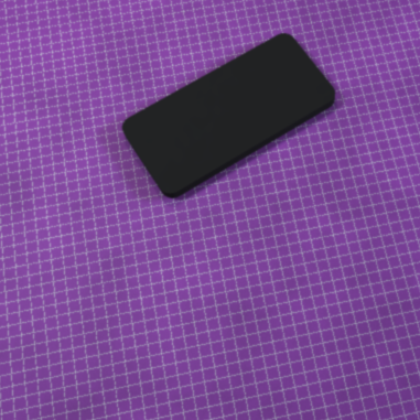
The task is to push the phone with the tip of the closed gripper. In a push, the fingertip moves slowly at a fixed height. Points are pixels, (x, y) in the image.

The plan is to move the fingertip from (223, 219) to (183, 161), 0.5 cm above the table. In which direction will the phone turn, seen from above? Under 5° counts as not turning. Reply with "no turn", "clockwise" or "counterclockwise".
clockwise
